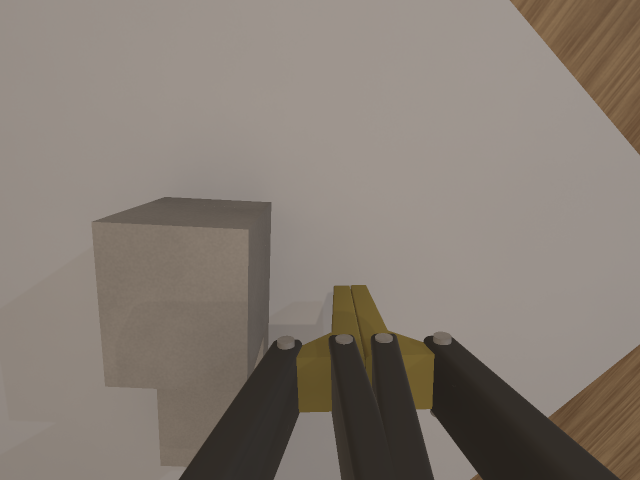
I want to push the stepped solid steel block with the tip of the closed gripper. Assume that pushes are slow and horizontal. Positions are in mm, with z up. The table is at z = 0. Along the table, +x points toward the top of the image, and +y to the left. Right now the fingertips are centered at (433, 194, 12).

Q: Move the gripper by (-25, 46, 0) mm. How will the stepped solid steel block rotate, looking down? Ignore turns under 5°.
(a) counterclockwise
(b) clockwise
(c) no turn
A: b
